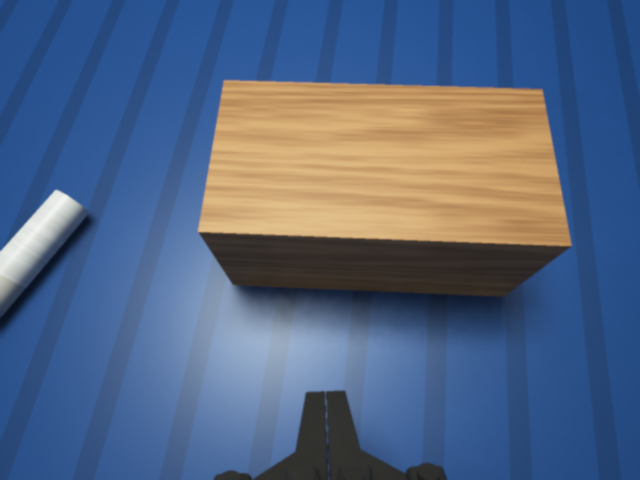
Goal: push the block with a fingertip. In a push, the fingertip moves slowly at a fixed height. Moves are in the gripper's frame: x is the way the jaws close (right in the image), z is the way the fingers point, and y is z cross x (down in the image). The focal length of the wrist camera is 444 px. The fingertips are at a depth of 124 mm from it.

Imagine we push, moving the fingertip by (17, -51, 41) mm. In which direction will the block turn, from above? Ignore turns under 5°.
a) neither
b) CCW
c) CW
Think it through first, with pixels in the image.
The push goes from (326, 412) to (369, 202).
In the image, it goes mostly up.
The center of mass is at (373, 195). Projected to the push's height, it's at (379, 166).
The push's line passes through the center of mass.
Pushing up, through the center of mass, slides it with almost no turn.
Answer: a

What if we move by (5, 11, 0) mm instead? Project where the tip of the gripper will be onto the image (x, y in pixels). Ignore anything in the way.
(346, 445)

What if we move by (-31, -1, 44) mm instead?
(241, 336)

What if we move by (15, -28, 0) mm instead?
(381, 317)

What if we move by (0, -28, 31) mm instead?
(321, 277)

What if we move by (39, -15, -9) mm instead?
(479, 379)
